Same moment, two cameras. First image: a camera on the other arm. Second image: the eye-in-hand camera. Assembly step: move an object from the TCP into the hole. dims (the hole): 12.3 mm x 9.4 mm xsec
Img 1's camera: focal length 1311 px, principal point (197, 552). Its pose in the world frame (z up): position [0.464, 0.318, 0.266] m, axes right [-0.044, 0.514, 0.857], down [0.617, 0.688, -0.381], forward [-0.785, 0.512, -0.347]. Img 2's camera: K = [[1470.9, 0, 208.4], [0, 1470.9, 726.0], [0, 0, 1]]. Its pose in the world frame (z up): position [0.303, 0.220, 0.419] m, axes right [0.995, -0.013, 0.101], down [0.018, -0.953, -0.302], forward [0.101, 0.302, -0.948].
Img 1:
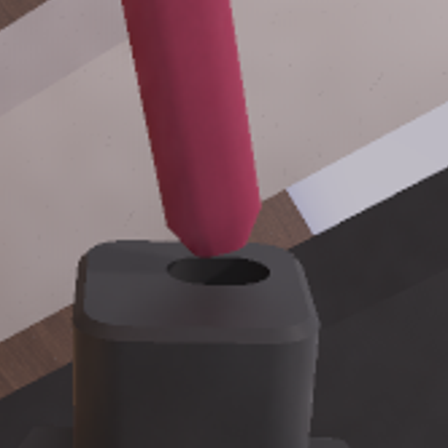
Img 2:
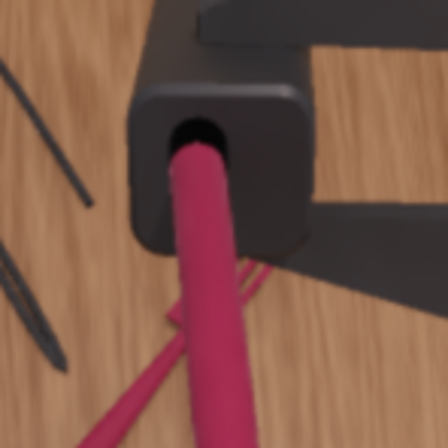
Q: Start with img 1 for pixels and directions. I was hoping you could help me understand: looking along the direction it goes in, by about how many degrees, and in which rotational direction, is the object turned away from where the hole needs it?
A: 11° counterclockwise
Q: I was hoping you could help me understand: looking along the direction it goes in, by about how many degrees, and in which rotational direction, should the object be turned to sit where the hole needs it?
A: 11° clockwise
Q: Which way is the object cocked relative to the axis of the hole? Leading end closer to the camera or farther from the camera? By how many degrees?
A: farther, 6°
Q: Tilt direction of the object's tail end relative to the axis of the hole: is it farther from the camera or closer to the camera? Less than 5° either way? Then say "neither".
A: closer
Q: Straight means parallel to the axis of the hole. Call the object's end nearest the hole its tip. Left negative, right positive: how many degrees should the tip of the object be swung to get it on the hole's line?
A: -12°
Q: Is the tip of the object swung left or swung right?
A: It's swung right.
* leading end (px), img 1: (218, 245)
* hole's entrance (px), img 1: (218, 270)
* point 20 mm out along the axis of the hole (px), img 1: (226, 97)
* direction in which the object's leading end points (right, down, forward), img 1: [0.17, 0.77, 0.61]
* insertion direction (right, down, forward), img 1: [-0.03, 0.84, 0.54]
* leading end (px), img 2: (197, 164)
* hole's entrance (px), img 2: (198, 157)
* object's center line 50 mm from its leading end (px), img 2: (218, 366)
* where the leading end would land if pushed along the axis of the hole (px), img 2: (197, 157)
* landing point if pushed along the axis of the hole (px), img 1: (217, 270)
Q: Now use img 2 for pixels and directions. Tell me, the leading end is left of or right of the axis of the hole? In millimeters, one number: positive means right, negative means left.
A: 0.0
